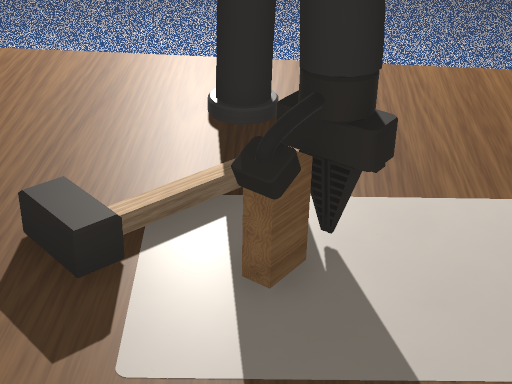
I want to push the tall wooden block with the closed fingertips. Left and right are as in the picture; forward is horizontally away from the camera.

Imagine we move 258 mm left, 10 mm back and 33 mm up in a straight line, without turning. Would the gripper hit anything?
Yes.
